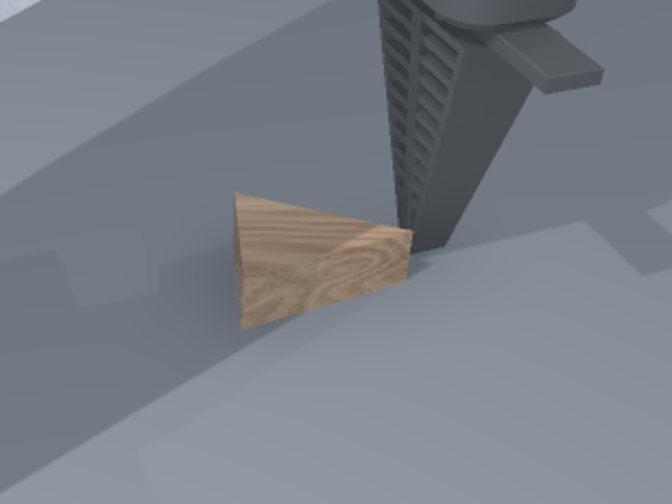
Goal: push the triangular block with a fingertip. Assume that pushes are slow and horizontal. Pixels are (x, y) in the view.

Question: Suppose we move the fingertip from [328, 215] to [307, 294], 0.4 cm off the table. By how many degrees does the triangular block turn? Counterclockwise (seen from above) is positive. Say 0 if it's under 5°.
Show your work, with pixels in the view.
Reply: In the view, it goes mostly down.
The center of mass is at [295, 258]. Projected to the push's height, it's at [294, 275].
The push's line passes right of the center of mass.
Pushing down, right of the center of mass, turns it clockwise.
Answer: -43
